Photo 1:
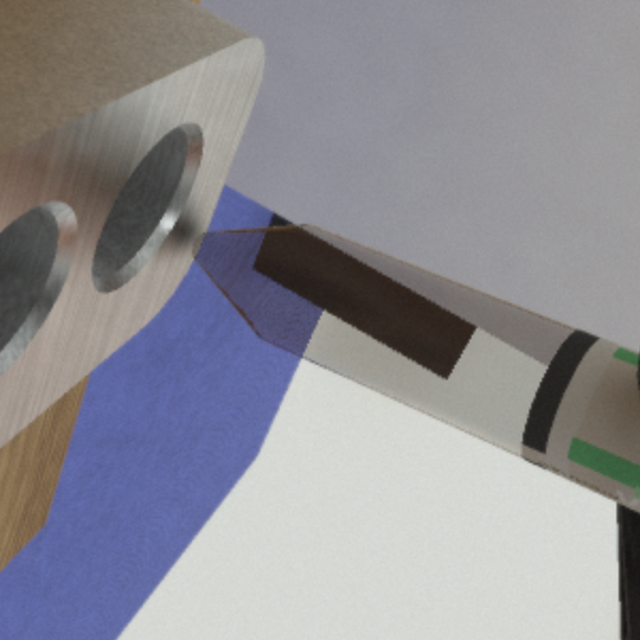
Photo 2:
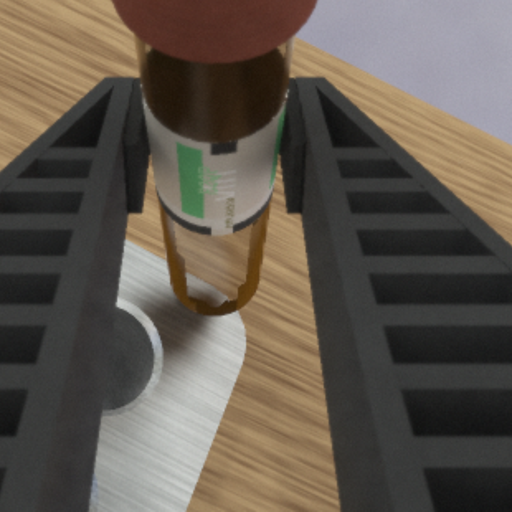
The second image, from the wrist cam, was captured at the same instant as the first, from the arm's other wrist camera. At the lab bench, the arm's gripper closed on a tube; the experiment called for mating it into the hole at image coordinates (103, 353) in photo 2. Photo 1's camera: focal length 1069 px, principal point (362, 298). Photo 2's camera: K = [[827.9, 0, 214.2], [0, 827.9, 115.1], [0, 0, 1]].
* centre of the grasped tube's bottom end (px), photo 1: (202, 246)
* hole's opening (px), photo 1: (150, 208)
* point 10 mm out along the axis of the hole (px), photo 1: (220, 249)
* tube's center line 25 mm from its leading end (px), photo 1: (346, 307)
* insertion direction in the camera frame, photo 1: [-0.86, -0.49, 0.11]
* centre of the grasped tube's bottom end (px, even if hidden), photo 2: (214, 296)
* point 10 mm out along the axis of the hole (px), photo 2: (115, 334)
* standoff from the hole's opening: 0.9 mm
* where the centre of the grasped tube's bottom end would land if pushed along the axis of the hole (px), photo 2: (213, 298)
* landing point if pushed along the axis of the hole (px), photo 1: (196, 243)
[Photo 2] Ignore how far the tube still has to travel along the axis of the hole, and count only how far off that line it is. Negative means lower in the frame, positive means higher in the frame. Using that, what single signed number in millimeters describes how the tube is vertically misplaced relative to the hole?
+13.9 mm
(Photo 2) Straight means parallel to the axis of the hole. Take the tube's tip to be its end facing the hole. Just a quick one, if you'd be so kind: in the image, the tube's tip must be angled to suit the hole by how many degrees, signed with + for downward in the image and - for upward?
+5°
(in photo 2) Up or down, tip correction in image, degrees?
Down 5°
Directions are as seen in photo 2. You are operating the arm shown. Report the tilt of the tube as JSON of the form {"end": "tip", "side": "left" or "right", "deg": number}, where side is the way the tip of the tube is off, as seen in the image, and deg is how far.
{"end": "tip", "side": "right", "deg": 19}
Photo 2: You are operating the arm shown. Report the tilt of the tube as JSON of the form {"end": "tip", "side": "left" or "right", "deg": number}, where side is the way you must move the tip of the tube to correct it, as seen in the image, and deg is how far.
{"end": "tip", "side": "left", "deg": 19}
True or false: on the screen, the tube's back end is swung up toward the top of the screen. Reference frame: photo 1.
True
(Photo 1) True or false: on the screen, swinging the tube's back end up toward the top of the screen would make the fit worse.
True
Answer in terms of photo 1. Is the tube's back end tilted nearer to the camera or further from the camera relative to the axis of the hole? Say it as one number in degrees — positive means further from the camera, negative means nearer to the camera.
-18
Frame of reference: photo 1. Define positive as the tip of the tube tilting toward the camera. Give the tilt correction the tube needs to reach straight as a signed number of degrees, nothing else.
18
